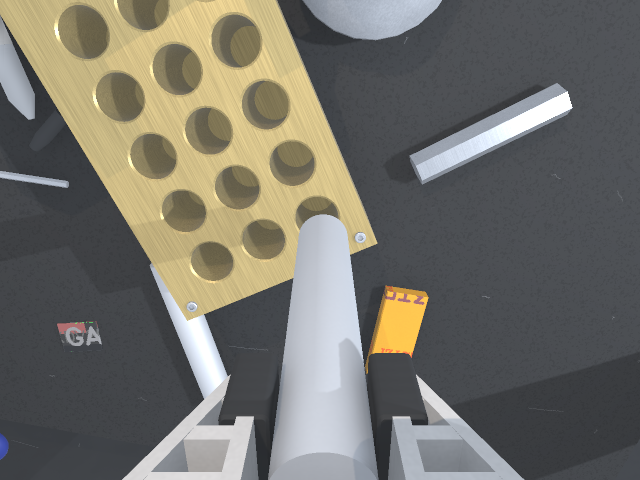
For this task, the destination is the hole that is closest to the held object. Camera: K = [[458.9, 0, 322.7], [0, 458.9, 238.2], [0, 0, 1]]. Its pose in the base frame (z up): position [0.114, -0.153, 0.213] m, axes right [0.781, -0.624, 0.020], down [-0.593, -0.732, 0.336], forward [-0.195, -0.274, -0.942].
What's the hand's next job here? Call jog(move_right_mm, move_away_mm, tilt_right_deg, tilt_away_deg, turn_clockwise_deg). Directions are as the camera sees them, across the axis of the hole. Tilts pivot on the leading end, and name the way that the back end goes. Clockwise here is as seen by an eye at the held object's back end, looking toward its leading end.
jog(-2.0, 2.6, 1, -3, 0)
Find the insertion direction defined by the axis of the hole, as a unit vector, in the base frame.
[0.00, 0.00, -1.00]
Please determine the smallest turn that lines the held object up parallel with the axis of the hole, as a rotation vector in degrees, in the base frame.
[-2, 3, 0]
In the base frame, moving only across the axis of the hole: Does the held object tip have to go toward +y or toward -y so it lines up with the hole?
-y
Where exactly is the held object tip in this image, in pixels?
(323, 237)
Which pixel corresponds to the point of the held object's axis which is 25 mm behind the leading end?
(323, 271)
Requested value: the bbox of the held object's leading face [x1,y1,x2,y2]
[298, 214, 347, 259]
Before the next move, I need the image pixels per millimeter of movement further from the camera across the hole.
2.4
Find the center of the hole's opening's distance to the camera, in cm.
18.4 cm
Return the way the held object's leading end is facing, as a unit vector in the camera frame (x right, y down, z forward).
[0.00, -0.39, 0.92]
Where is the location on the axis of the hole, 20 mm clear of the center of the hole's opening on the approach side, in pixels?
(317, 234)
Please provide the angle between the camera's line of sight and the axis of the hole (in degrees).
17.1 deg
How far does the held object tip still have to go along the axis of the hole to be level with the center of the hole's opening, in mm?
30 mm
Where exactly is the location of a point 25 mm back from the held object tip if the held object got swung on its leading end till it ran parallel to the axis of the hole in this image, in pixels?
(324, 266)
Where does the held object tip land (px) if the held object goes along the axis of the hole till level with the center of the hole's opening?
(321, 211)
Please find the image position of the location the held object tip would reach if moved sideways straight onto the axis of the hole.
(317, 244)
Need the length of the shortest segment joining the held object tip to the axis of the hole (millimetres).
3 mm
